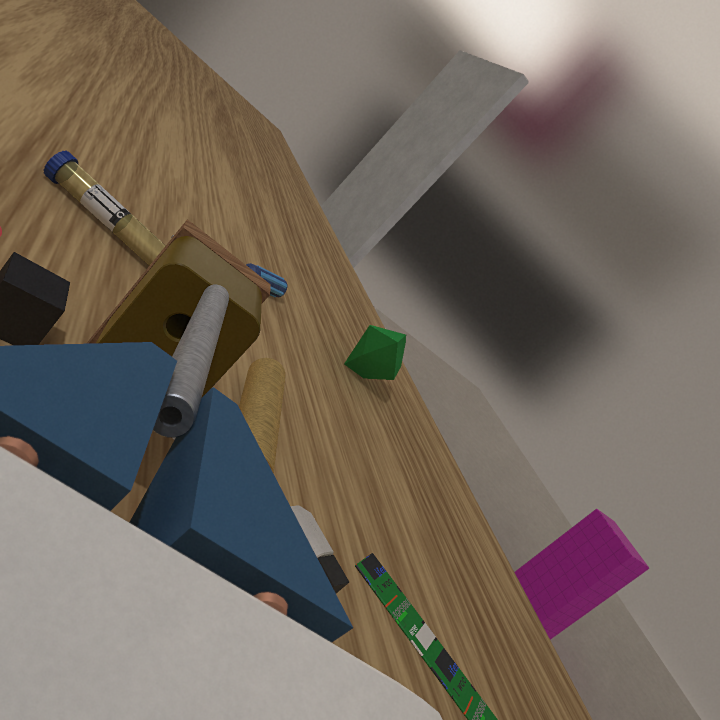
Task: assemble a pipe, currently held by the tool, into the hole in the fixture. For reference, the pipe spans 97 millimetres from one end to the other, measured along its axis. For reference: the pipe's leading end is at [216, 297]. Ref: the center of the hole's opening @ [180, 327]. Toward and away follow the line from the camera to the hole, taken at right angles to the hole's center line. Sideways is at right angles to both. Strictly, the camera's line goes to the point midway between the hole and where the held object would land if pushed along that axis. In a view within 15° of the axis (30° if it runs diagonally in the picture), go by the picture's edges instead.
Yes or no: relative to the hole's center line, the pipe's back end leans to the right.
no
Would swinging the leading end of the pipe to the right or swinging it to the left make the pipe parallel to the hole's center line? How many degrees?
left, 2°
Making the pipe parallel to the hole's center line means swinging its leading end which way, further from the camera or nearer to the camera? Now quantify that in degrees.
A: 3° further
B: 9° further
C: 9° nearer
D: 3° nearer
C
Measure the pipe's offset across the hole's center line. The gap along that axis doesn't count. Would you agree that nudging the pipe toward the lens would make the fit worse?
Yes
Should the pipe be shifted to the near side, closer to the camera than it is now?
No
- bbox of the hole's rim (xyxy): [165, 314, 195, 340]
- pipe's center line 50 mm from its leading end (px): [199, 340]
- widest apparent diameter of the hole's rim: 30 px
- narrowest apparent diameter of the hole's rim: 25 px
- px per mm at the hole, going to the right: 3.0
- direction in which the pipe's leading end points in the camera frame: [-0.14, -0.32, 0.94]
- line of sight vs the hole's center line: 27°
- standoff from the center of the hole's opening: 3.1 mm
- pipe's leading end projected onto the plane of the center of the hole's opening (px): [216, 293]
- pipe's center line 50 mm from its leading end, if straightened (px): [199, 370]
